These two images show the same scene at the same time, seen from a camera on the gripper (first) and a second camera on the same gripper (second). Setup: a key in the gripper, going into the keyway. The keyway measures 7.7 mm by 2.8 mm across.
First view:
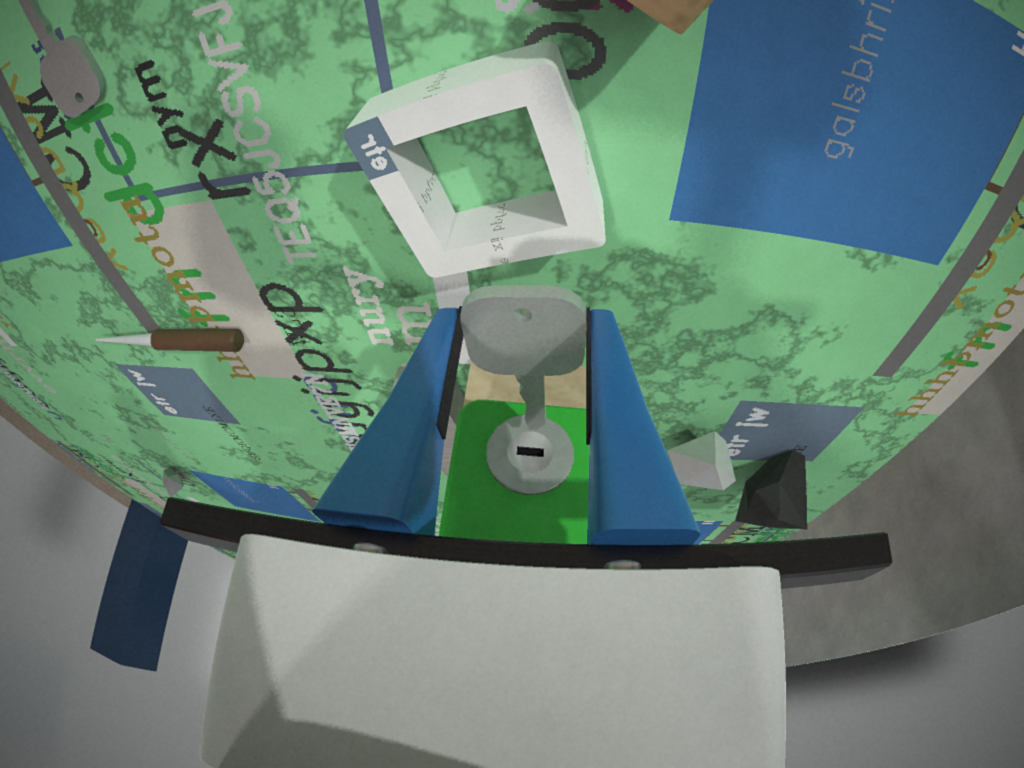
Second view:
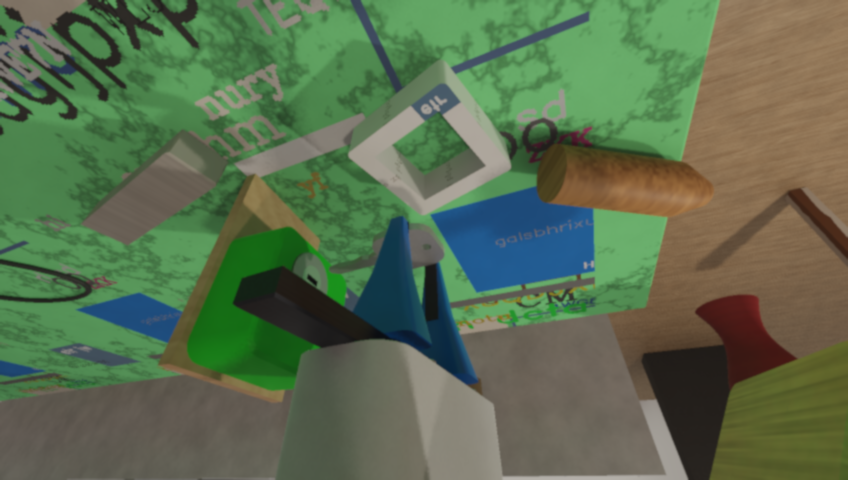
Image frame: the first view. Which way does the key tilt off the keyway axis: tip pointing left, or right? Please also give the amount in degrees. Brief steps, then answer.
Tip at (532, 426)
50 mm back along its center line: (521, 295)
If it were straight, that would be at (548, 297)
The difference has a component of 27.6 px left
At about 5.29 px/mm, that's 27.6 / 5.29 = 5.2 mm
Its tail end leans asin(5.2 / 50) = 6° that way, so its tip points right
Answer: right, 6 degrees
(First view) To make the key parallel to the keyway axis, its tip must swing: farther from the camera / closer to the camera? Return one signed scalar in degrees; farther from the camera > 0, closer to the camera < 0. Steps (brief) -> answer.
Tip at (532, 426)
50 mm back along its center line: (521, 295)
If it were straight, that would be at (548, 297)
The difference has a component of 0.2 px closer to the camera
At about 3.78 px/mm, that's 0.2 / 3.78 = 0.1 mm
Its tail end leans asin(0.1 / 50) = 0° that way
Answer: 0
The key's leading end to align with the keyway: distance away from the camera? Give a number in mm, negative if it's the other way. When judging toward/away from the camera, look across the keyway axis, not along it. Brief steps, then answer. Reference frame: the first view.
The first view: tip at (532, 426), keyway at (530, 451)
The second view: tip at (330, 269), keyway at (312, 280)
Let g be the gap along the axis, d the offset away from the first view's camera, and s the offset to the right in the first view
s ≈ -0.3 mm
In the first view it looks 7.0 mm out along the axis: 0.44 g + 0.9 d = 7.0
In the second view it looks 8.2 mm out along the axis: 0.83 g + 0.34 d + 0.44 s = 8.2
Solving: g = 8.6 mm, d = 3.6 mm
Answer: -3.6
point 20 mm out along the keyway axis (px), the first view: (535, 416)
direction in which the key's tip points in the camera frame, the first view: [0.08, 0.57, 0.82]
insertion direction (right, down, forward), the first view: [-0.03, 0.56, 0.83]
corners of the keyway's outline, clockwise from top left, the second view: (307, 273), (317, 281), (316, 287), (306, 278)
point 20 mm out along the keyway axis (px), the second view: (352, 272)
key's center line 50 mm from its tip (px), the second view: (435, 241)
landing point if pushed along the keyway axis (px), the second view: (313, 273)
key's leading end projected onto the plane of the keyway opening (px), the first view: (530, 440)
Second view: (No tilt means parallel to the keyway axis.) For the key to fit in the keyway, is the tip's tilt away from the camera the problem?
Yes
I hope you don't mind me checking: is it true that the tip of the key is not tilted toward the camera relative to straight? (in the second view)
Yes
